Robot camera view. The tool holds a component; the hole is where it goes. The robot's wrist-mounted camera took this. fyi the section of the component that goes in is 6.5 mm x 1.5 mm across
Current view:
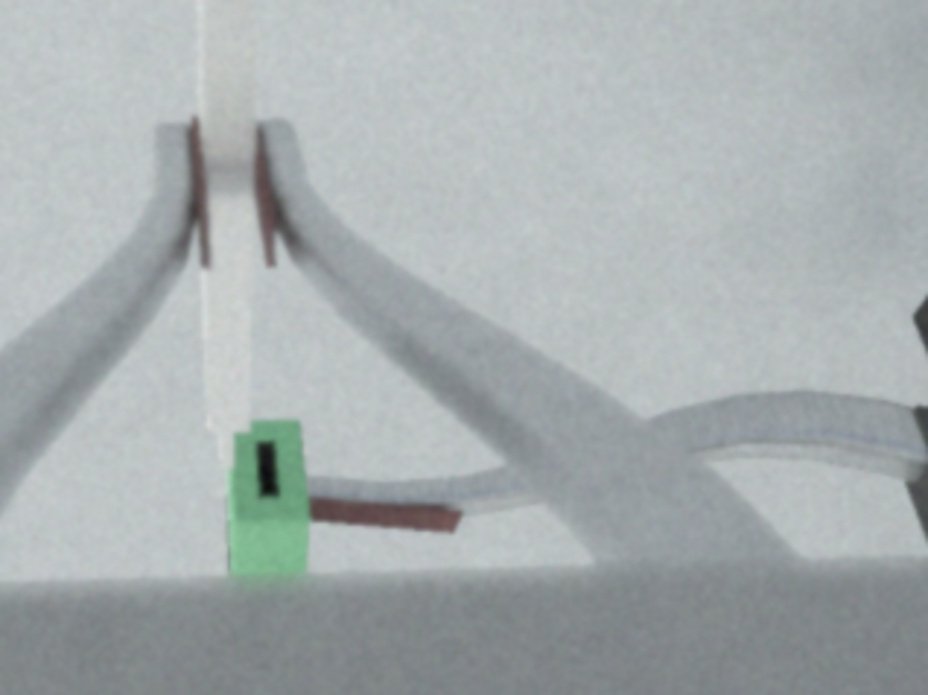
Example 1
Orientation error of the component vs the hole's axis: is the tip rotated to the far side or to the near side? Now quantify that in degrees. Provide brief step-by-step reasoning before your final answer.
If it were straight, the component would be seen about 34° from end-on
It's seen about 34° from end-on
Its tail end leans 34 - 34 = 0°
So: 0°
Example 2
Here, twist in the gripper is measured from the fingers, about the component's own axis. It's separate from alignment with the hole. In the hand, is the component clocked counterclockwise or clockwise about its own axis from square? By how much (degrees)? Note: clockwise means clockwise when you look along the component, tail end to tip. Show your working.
Across its tip, its midline runs from (218, 443) to (232, 443)
Square in the fingers, that would run from (218, 443) to (232, 443)
So it's rolled about 0°
So: 0°
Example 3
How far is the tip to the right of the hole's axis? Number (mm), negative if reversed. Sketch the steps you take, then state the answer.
Tip at (225, 443), hole at (267, 468)
Gap along the axis ≈ 7.8 mm
Pushed straight in, it lands at (225, 483)
Its miss has a component of 41.7 px left
Scale that way ≈ 9.0 px/mm
Offset = 41.7 / 9.0 = 4.6 mm
So: -4.6
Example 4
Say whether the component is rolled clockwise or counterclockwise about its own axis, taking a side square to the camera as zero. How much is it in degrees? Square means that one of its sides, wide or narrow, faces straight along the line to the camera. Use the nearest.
Counterclockwise, 3°
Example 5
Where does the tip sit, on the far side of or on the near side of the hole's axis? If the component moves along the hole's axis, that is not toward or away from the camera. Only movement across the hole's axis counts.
Near side
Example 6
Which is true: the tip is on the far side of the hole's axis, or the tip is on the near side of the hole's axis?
Near side
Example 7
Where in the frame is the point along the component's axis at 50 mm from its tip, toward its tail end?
(225, 123)
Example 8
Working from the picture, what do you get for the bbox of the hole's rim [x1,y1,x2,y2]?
[254, 440, 280, 498]
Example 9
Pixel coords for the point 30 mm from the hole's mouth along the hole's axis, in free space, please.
(272, 300)
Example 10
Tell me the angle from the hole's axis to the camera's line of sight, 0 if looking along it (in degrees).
33°
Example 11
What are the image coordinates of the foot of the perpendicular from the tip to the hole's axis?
(268, 428)
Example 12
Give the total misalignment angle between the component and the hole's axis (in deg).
0°
